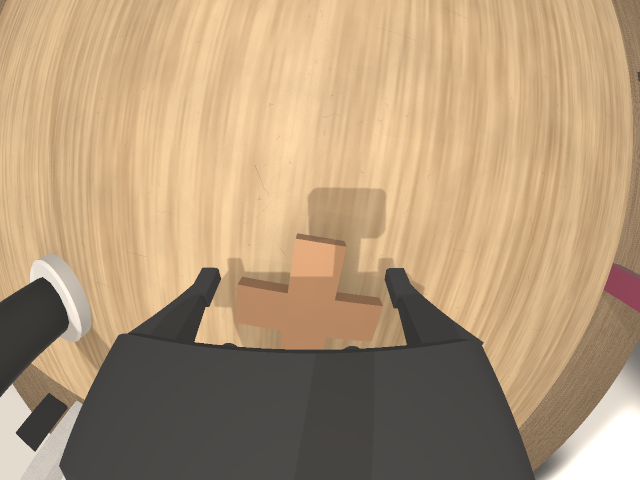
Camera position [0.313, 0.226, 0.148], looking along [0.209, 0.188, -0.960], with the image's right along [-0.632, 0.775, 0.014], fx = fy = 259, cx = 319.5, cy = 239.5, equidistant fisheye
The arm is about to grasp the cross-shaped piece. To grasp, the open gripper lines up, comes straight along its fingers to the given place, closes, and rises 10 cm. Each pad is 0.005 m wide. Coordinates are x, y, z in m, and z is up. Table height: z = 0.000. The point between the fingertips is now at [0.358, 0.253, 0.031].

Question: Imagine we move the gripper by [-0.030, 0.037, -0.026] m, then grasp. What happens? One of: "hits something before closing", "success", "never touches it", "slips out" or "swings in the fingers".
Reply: hits something before closing
